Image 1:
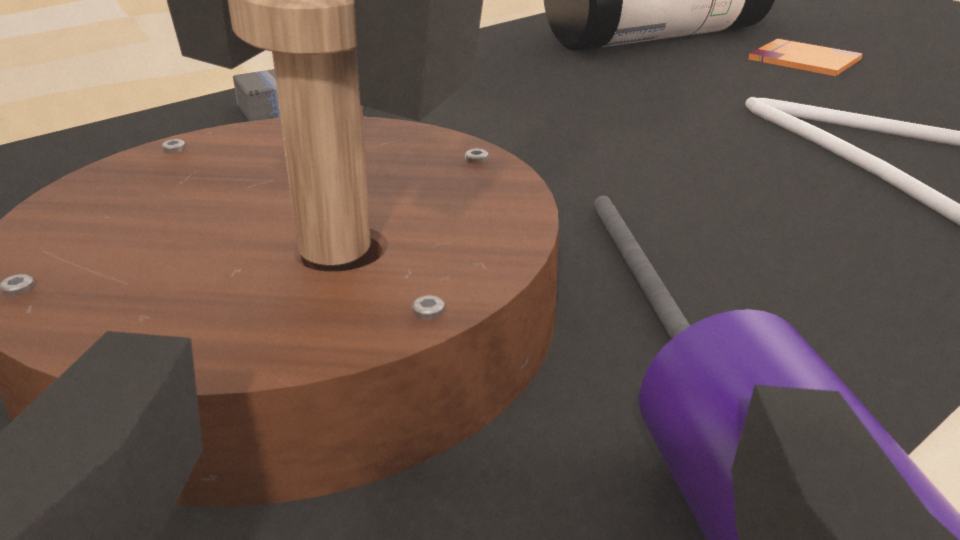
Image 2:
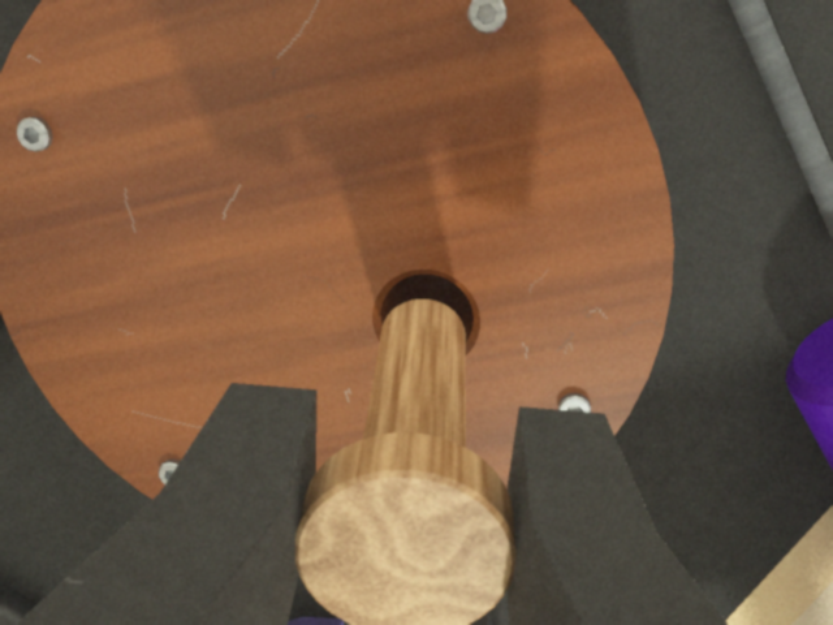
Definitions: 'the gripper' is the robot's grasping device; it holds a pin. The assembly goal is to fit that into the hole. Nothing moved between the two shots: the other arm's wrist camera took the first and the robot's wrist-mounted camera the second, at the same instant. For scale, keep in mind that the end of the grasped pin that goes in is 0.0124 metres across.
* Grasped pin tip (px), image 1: (333, 242)
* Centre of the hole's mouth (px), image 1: (340, 247)
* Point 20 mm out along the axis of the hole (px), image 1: (328, 139)
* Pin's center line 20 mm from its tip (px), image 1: (324, 139)
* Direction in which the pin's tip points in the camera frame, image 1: [-0.03, 0.78, 0.62]
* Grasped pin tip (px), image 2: (423, 336)
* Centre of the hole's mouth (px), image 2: (425, 320)
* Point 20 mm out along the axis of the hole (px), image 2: (405, 381)
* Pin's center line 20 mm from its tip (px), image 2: (416, 414)
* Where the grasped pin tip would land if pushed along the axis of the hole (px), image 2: (424, 331)
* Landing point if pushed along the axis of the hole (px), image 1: (335, 252)

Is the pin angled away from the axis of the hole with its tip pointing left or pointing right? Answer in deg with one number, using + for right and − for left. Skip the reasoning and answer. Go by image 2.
-7

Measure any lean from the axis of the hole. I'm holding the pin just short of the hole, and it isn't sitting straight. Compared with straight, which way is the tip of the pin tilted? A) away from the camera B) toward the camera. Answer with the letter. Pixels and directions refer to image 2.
B

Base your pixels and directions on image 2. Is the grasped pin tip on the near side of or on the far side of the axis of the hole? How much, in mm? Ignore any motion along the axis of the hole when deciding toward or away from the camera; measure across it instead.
1.7 mm to the far side

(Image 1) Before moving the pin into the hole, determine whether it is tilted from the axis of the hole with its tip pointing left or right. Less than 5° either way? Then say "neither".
neither

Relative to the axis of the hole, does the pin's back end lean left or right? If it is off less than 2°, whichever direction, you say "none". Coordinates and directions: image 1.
none
